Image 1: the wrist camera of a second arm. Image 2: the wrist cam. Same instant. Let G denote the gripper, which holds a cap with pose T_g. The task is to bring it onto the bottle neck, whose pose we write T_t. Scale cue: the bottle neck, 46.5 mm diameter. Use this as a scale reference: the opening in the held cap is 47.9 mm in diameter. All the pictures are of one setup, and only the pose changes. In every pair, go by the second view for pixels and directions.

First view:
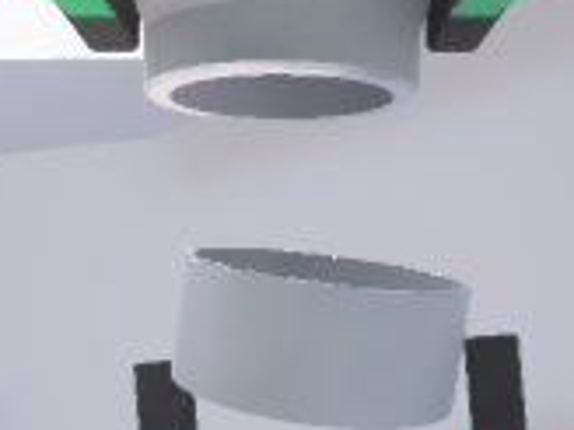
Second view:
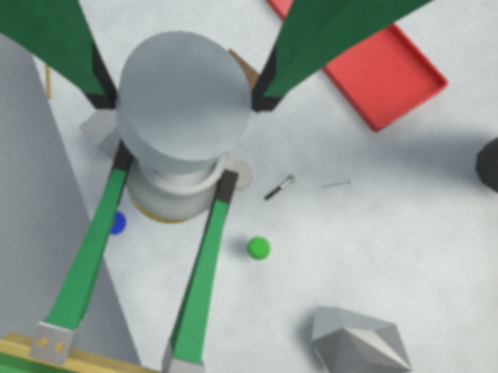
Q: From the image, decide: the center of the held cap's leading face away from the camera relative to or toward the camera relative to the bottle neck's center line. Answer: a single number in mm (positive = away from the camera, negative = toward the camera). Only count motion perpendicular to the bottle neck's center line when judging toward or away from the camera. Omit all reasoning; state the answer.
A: 4.3
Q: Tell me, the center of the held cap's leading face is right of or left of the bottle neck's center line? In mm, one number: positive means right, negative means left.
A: -8.5
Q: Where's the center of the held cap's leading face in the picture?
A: (175, 117)
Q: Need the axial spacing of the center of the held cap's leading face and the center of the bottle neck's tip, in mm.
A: 28.5

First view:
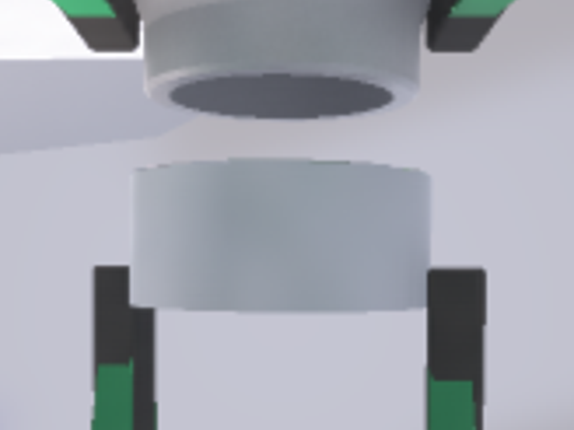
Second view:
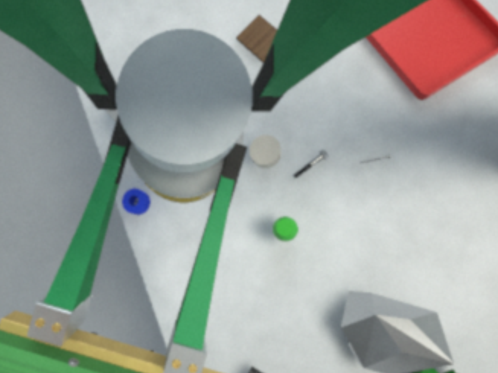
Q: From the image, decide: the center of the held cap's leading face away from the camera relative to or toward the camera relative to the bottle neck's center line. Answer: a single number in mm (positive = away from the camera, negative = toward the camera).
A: 0.0
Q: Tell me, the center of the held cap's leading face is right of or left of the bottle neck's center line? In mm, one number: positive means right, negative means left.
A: 0.0
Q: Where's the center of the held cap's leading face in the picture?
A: (184, 113)
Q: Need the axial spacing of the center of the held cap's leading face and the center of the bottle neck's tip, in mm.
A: 13.3

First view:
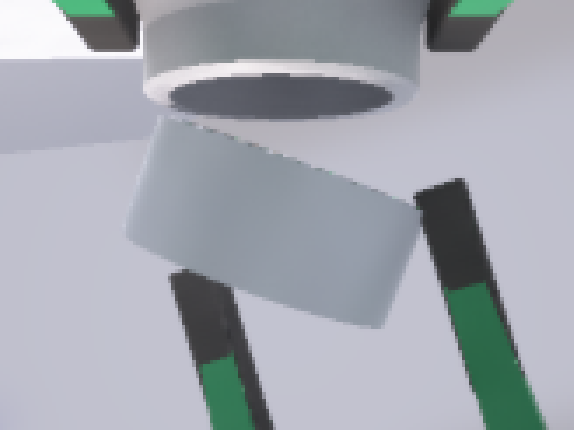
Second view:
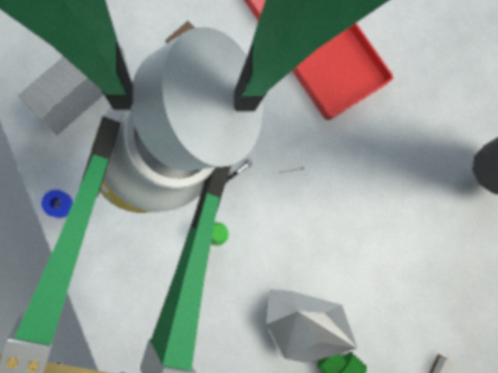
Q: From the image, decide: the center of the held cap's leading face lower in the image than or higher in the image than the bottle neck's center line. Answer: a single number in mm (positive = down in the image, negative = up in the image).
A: -9.1
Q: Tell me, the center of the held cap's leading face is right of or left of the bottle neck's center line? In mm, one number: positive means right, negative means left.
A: 0.1
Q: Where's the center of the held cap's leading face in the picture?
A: (183, 110)
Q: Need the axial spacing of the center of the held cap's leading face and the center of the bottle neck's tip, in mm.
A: 10.0
